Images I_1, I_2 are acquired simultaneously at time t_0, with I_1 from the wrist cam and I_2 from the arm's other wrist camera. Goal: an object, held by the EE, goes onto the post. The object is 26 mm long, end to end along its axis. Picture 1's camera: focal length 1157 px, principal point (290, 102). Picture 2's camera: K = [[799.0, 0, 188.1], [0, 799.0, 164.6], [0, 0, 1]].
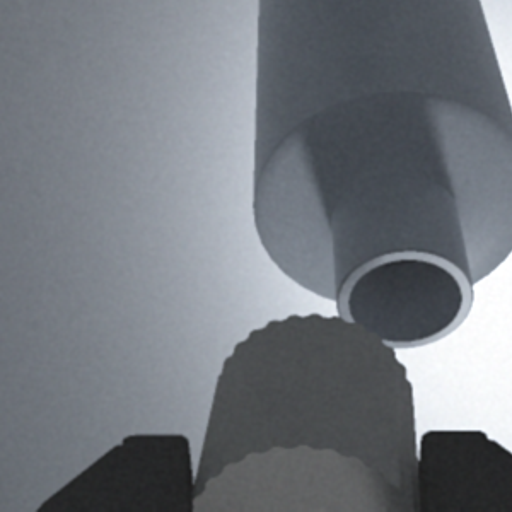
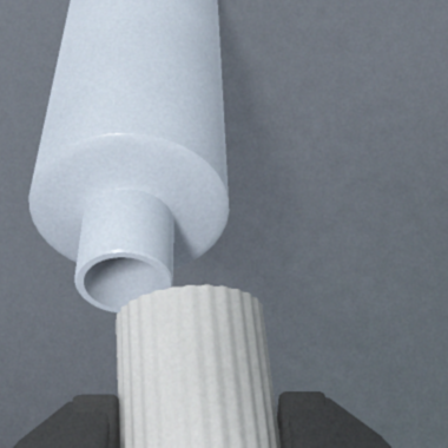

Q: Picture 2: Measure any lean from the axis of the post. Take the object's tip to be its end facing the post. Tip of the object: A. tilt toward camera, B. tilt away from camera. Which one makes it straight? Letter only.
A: B
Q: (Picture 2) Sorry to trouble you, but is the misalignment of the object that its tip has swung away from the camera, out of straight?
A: No
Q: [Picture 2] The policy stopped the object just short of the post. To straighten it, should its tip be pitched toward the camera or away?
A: Its tip should be pitched away from the camera.
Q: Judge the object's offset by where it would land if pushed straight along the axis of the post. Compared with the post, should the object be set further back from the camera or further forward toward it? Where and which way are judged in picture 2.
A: Further back
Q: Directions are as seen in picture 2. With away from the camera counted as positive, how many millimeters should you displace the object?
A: 6 mm
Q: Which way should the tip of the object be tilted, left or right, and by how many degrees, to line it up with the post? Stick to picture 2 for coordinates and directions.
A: Right, 5 degrees
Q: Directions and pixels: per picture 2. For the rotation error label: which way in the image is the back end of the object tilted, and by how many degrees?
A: Right, 5°
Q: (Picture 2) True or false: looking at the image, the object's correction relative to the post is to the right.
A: False
